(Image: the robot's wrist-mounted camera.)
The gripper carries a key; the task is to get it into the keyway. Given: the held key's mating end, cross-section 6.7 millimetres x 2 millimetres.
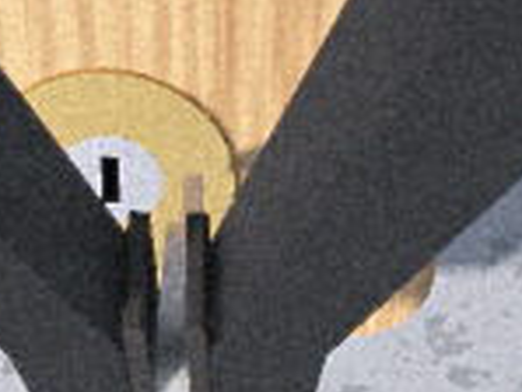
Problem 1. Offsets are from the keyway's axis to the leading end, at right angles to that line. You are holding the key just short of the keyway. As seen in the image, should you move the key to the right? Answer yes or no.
No

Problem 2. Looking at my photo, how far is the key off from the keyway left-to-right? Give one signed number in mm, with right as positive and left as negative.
+9.9 mm

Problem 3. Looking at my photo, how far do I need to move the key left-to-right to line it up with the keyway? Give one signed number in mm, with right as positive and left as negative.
-9.9 mm

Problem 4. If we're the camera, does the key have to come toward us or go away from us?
away from us

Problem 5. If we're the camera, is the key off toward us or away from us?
toward us
